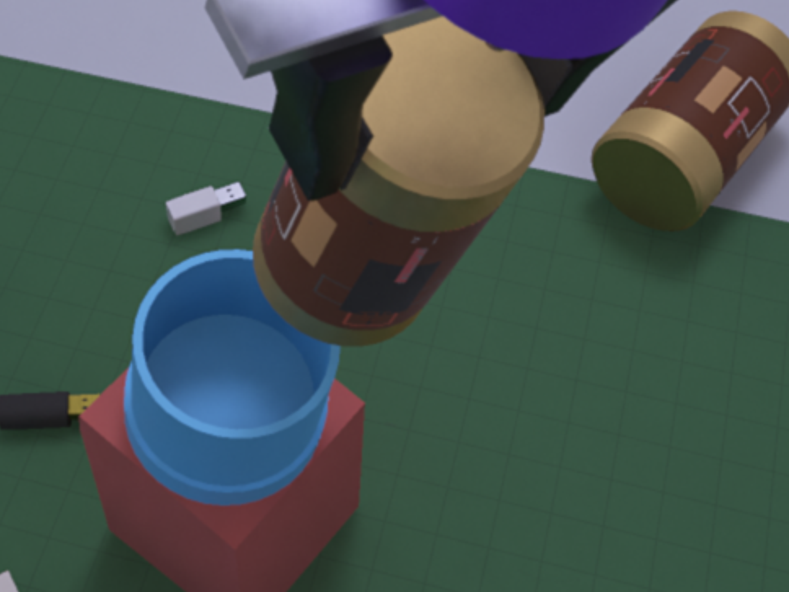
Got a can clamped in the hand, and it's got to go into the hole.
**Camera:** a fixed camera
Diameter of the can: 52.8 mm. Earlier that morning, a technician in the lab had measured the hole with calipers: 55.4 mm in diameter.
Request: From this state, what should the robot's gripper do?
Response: Tilt the can's tail end 6° left, pivoting on its leading end. Shift the can 23.9 mm left and 20.9 mm toward the camera. Then push it straight in.
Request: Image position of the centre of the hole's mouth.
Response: x=237, y=340
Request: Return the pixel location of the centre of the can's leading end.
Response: x=341, y=263
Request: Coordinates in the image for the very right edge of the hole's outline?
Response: x=328, y=363
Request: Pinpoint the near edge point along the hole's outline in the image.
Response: x=214, y=426
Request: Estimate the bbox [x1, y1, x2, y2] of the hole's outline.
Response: [142, 258, 330, 428]
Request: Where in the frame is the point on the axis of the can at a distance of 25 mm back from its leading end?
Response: x=364, y=224
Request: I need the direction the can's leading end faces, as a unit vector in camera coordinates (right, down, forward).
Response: [-0.23, 0.44, 0.87]
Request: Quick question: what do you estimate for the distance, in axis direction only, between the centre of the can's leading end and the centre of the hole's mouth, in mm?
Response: 22.2
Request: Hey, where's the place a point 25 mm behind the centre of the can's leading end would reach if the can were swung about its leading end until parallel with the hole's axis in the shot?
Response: x=354, y=220
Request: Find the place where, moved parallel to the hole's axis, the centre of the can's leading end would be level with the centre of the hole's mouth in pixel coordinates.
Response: x=330, y=298
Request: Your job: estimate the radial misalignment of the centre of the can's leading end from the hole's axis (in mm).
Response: 31.8
